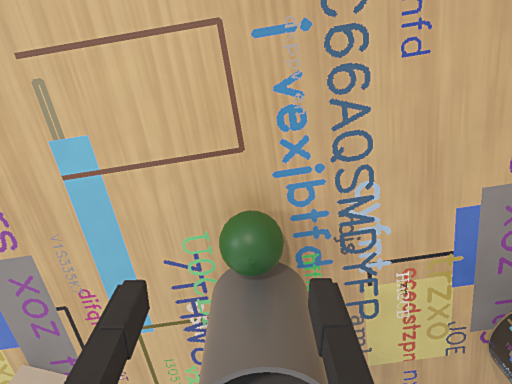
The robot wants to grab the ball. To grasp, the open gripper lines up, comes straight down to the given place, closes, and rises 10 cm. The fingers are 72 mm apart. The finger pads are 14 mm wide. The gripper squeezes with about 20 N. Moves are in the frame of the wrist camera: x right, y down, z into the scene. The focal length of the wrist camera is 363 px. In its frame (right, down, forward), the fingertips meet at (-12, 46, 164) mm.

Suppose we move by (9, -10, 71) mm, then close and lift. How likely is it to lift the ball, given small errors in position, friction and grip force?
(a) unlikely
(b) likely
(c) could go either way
c
